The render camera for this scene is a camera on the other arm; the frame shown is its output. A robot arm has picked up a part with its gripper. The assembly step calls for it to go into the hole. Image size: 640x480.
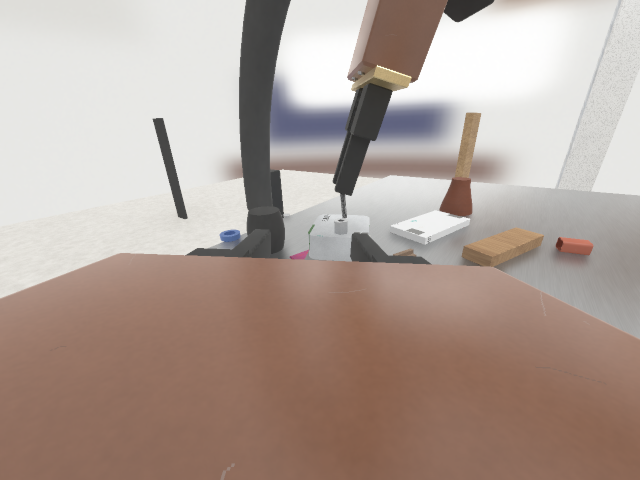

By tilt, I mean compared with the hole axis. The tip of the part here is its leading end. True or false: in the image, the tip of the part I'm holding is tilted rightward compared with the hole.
True
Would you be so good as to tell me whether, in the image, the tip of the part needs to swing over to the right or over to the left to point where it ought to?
It needs to swing 5.3° over to the left.
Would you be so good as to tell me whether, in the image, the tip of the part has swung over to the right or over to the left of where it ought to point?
It has swung 5.3° over to the right.
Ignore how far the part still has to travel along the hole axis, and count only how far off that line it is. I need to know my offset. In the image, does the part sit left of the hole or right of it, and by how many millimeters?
Right of it, 3.6 mm
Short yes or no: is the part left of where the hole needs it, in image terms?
No
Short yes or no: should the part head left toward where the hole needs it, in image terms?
Yes
